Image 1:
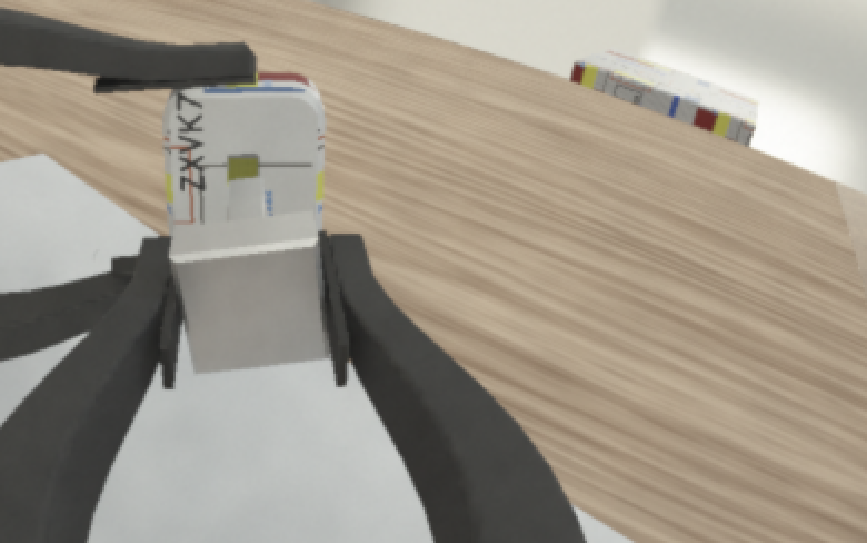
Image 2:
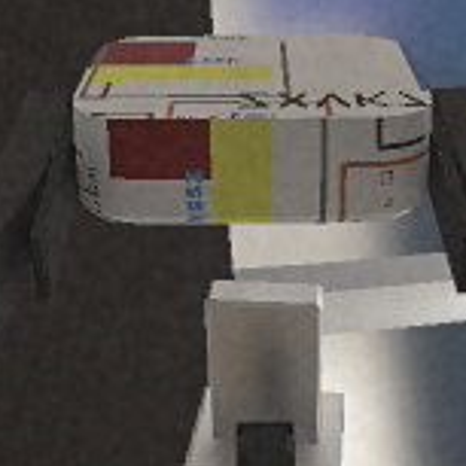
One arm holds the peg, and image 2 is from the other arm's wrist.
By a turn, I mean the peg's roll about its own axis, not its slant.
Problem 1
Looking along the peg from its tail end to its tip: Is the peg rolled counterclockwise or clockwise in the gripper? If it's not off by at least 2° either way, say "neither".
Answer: counterclockwise
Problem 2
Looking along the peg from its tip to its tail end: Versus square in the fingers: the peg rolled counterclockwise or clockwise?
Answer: clockwise
